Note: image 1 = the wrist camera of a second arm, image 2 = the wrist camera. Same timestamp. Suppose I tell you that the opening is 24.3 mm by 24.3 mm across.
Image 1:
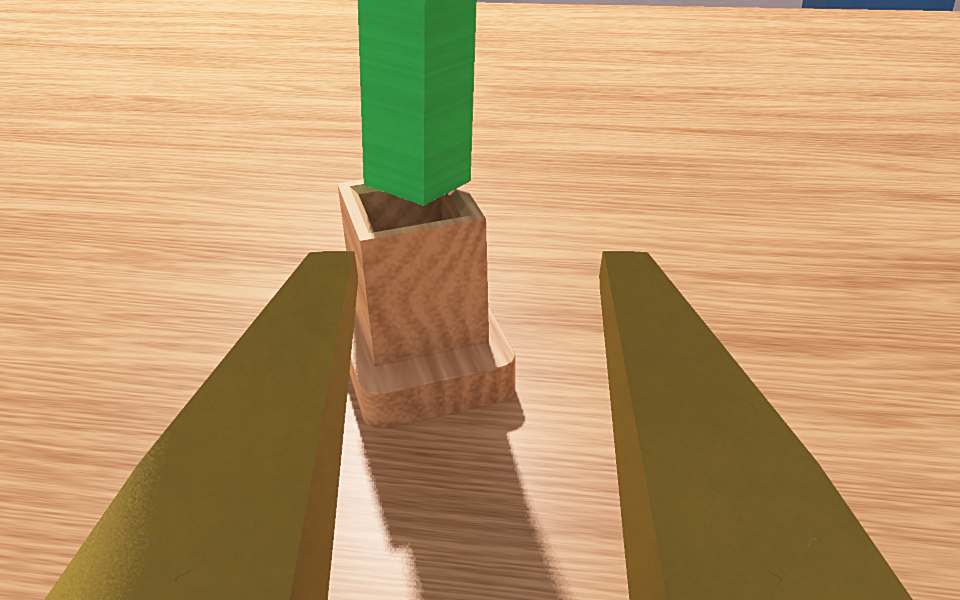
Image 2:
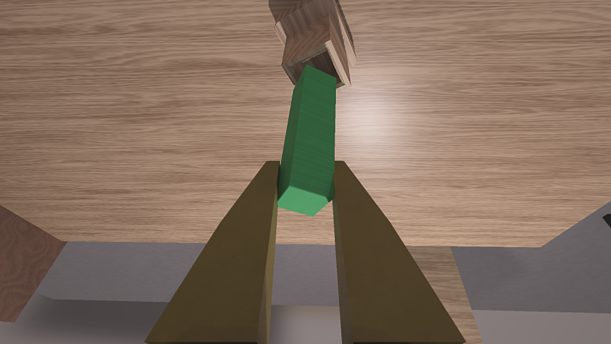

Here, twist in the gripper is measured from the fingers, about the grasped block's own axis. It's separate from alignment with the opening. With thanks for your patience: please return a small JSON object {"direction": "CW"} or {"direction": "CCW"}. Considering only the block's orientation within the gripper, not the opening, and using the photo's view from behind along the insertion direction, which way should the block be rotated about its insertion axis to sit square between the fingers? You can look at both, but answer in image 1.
{"direction": "CCW"}

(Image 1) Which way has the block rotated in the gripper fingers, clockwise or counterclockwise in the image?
Clockwise

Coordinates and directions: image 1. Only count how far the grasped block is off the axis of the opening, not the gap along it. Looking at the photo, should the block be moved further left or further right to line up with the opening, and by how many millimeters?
Further left, 3 mm

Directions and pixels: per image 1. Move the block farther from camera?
No

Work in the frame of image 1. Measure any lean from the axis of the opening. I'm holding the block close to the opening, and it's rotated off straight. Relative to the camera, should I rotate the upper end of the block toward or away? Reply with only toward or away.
toward

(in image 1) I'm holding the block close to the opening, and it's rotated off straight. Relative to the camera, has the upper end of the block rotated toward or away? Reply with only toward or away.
away

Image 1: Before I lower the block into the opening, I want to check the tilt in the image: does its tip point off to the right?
No

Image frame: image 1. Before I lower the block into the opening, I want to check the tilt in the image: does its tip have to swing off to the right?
Yes
